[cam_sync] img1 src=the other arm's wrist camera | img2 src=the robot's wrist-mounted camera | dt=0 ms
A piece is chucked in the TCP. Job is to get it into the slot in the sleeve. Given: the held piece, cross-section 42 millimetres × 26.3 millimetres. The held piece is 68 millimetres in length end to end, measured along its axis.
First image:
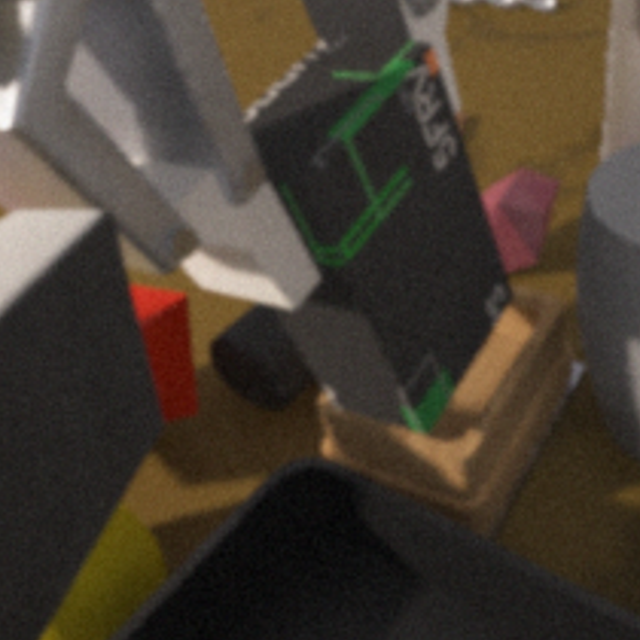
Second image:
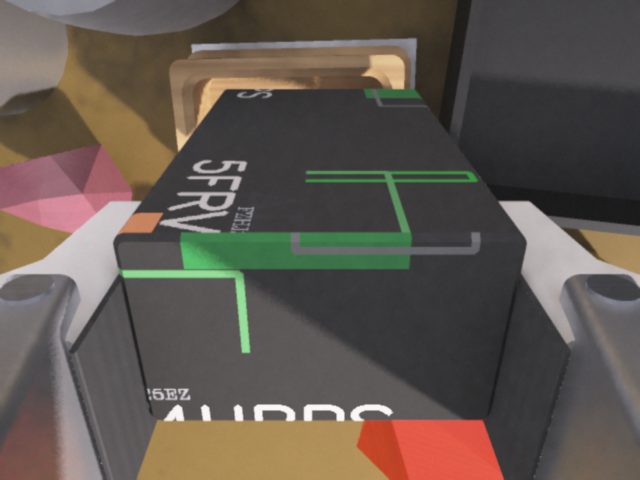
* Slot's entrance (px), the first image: (447, 349)
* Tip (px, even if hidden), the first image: (427, 350)
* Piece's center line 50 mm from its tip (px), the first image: (350, 179)
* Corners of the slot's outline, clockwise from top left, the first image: (438, 276), (544, 305), (458, 439), (339, 398)
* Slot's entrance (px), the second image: (286, 144)
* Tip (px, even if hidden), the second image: (319, 147)
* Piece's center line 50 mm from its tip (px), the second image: (319, 259)
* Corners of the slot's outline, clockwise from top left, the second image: (187, 79), (384, 75), (381, 206), (201, 203)
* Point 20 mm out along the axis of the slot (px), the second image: (268, 161)
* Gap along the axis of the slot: 8.9 mm
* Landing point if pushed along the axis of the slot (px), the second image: (324, 140)
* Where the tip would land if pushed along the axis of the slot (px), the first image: (431, 376)
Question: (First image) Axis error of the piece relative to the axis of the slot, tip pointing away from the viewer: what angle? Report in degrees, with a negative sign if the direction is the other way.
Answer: 1
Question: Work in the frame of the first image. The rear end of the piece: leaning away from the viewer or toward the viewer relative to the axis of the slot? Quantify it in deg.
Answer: Toward, 1 deg
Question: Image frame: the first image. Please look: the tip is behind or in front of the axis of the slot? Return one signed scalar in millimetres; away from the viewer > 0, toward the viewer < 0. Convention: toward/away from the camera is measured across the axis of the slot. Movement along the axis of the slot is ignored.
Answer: -8.2
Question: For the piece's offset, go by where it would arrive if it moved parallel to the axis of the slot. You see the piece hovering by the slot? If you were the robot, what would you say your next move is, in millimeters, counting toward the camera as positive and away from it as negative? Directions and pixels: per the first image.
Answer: -8.2 mm
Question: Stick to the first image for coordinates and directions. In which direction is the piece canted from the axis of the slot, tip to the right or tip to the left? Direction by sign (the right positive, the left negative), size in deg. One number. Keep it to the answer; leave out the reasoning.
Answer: 11
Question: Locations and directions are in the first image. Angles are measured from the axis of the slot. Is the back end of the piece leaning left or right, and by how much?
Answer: Left, 11°
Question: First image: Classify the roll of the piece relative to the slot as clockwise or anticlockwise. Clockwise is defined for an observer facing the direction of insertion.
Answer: Clockwise
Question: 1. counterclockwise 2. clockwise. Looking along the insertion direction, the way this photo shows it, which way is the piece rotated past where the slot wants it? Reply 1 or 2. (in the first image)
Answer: 2
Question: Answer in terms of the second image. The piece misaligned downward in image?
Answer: No
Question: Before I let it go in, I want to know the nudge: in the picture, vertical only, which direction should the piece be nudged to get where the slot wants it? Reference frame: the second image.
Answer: Down
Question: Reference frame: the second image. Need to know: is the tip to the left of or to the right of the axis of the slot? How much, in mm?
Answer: Right, 9.4 mm
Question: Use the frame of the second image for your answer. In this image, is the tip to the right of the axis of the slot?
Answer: Yes
